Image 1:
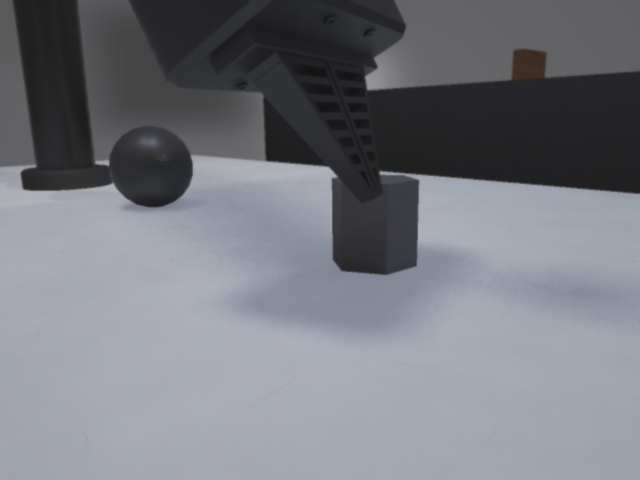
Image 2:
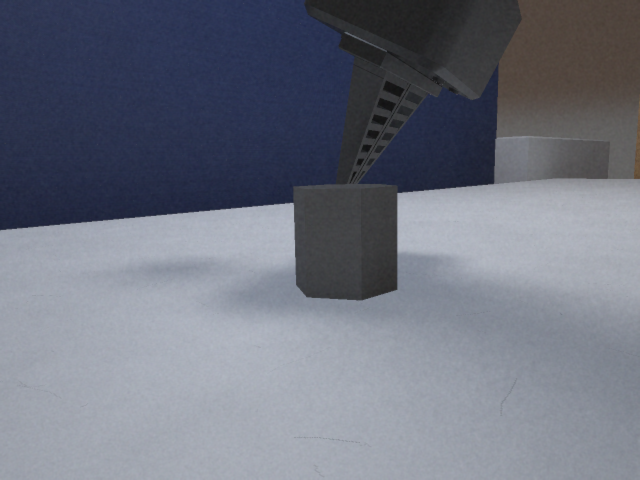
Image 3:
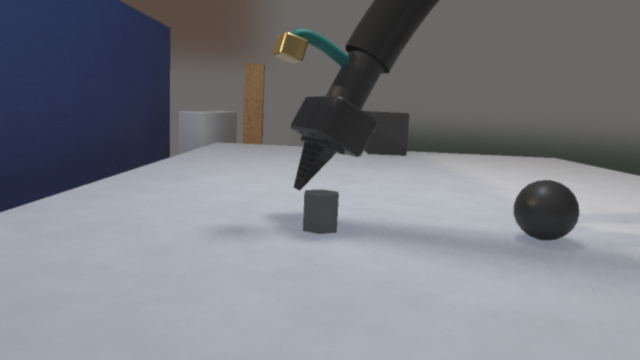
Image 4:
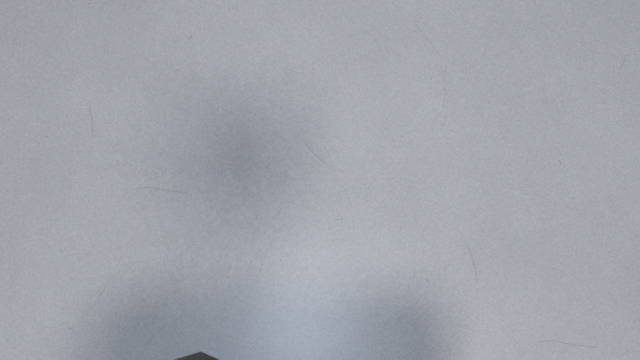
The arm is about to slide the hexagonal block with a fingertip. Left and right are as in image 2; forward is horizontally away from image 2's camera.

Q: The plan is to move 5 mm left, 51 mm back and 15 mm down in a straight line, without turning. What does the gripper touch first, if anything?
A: The hexagonal block
